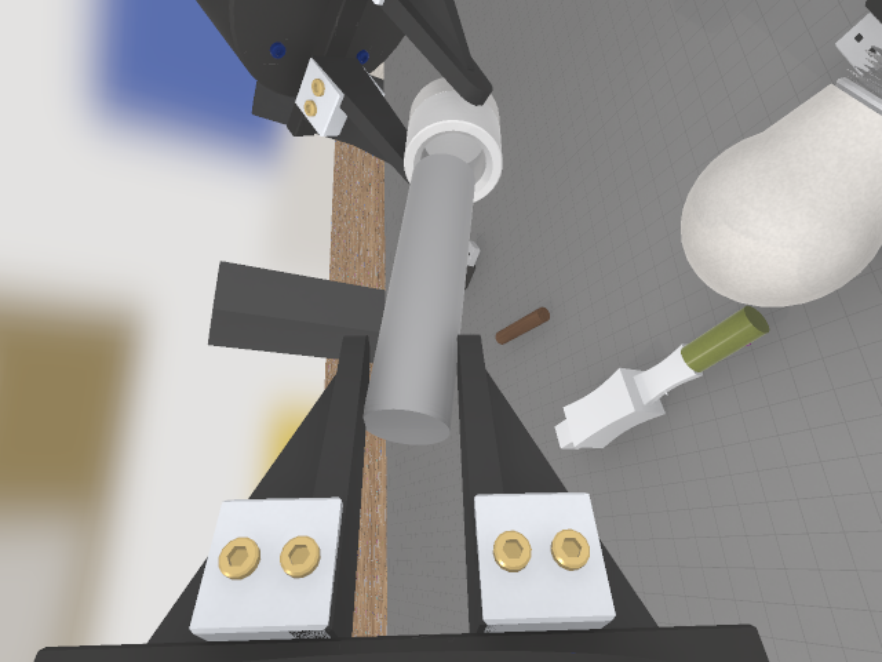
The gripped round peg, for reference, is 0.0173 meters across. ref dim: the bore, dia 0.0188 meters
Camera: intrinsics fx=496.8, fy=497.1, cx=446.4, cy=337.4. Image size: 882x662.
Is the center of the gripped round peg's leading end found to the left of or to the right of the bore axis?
Left
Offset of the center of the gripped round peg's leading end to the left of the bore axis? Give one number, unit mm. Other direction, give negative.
2.5
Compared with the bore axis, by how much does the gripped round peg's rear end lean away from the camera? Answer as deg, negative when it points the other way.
4
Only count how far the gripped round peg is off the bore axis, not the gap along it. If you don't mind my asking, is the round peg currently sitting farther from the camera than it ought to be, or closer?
closer
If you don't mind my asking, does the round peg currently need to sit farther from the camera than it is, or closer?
farther
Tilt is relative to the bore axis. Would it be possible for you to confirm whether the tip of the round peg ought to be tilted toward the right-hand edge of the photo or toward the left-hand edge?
It ought to be tilted toward the left-hand edge.
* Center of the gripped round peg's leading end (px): (443, 180)
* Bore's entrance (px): (453, 167)
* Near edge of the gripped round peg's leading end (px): (444, 153)
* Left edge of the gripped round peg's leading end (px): (412, 177)
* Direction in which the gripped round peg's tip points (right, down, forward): [0.10, -0.84, 0.54]
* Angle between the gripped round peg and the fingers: 10 degrees
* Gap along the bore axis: 7.8 mm
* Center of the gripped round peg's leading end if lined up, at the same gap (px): (452, 184)
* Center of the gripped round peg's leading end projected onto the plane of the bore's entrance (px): (444, 163)
